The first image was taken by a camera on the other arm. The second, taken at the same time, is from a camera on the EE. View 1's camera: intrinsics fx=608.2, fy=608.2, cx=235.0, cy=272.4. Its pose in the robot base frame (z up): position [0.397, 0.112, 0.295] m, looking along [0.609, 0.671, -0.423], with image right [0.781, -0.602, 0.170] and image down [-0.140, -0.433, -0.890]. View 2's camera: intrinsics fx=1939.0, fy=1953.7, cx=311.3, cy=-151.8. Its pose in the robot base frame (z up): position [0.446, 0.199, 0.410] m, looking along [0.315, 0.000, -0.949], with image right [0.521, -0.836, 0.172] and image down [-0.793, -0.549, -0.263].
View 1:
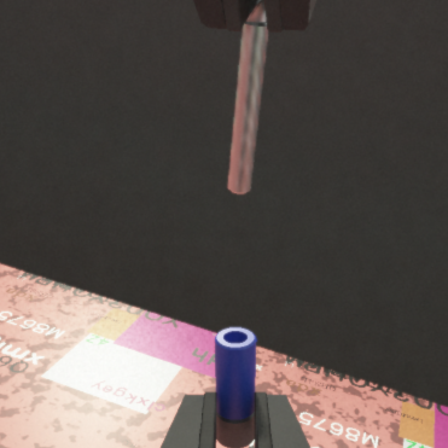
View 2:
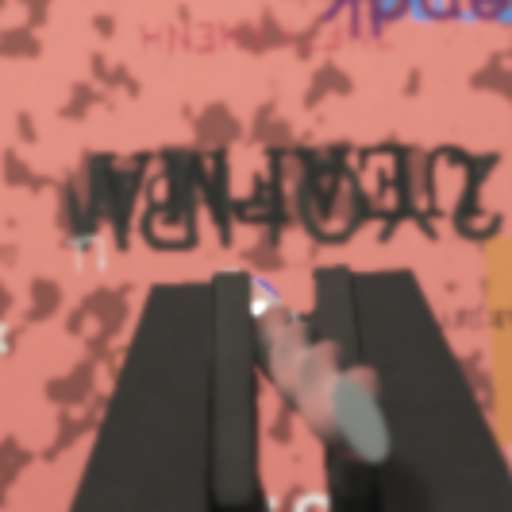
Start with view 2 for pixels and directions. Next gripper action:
Swing the held drill bit's rear end 7 deg to the left and 4 deg toward the top of the picture, pivoting on its leading end. Shift the held drill bit 3 mm toward the bottom of the picture. Then slide it straight in.
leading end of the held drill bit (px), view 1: (238, 189)
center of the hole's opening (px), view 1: (235, 337)
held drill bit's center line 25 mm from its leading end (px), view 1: (255, 34)
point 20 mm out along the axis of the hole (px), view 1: (235, 236)
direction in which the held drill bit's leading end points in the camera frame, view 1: [-0.09, 0.84, 0.53]
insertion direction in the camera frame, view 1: [0.00, 0.90, 0.43]
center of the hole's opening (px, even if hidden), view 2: (241, 323)
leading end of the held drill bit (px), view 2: (227, 293)
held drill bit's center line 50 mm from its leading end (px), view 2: (326, 387)
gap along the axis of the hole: 27 mm
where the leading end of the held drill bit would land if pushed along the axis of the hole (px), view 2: (236, 289)
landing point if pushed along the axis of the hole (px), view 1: (238, 329)
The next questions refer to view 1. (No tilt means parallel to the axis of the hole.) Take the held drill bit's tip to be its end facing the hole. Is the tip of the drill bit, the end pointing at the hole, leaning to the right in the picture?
No
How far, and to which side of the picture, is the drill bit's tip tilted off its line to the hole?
5° to the left
